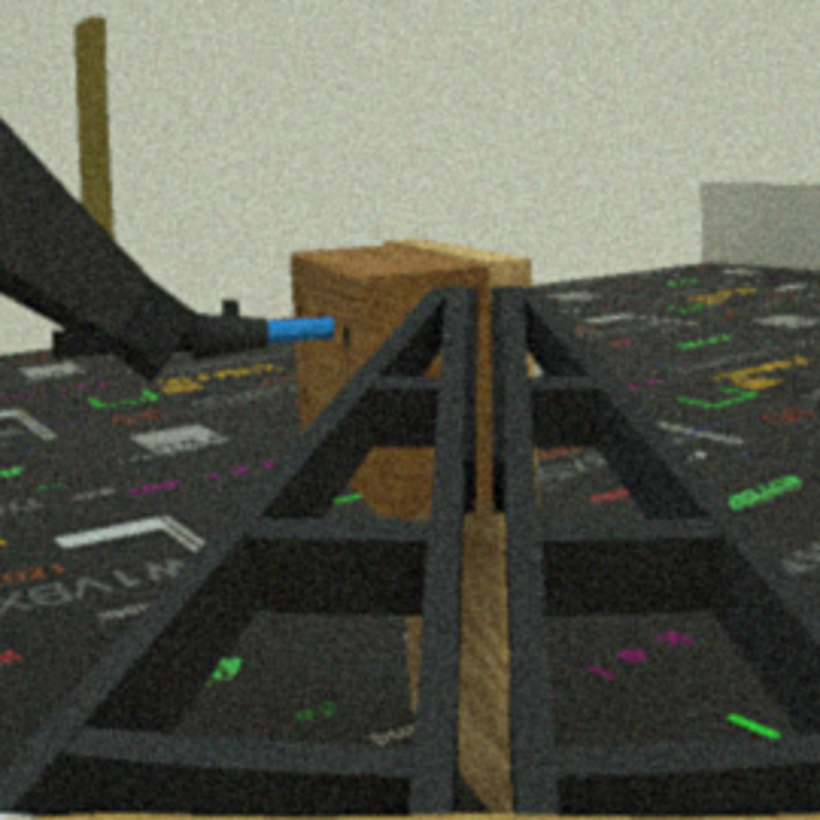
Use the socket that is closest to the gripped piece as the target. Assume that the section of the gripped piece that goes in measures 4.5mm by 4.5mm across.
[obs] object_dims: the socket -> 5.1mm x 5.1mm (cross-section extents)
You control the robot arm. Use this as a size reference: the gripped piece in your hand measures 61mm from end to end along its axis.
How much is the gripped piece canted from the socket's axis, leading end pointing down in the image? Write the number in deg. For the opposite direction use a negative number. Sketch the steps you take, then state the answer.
Leading end at x=332, y=328
50 mm back along its center line: x=102, y=341
If it were straight, that would be at x=101, y=349
The difference has a component of 7.6 px up in the image
At about 4.76 px/mm, that's 7.6 / 4.76 = 1.6 mm
Its back end leans asin(1.6 / 50) = 2° that way, so its leading end points down in the image
Answer: 2

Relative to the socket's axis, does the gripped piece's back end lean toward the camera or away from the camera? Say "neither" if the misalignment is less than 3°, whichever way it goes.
Away

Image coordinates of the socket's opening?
x=346, y=336

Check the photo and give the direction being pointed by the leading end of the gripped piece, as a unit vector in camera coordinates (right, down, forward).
[0.97, -0.05, 0.23]

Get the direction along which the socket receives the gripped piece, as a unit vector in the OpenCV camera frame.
[0.93, -0.08, 0.37]

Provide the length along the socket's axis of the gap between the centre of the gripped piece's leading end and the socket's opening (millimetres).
3.0 mm

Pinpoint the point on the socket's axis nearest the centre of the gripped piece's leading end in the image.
x=333, y=337

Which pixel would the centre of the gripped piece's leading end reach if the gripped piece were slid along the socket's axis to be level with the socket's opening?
x=346, y=327
